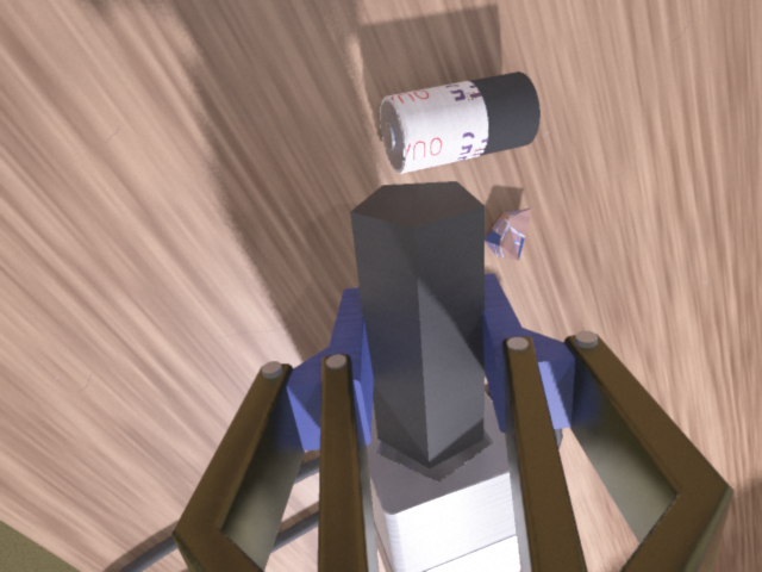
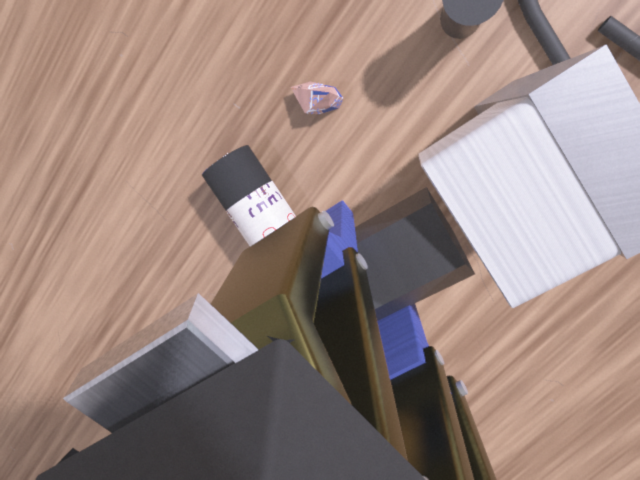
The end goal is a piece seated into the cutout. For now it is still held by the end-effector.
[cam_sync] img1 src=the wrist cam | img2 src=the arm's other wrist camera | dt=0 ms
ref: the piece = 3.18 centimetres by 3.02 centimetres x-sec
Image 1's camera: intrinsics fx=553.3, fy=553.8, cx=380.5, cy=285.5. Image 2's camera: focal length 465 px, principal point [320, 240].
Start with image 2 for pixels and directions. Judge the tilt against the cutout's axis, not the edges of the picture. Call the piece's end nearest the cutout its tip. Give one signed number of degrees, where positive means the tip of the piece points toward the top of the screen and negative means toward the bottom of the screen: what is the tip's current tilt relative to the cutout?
-3

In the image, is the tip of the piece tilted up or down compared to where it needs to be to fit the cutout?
down

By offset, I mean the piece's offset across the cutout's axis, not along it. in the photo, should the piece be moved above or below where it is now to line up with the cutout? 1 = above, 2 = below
1

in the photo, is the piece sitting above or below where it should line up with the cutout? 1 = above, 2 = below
2
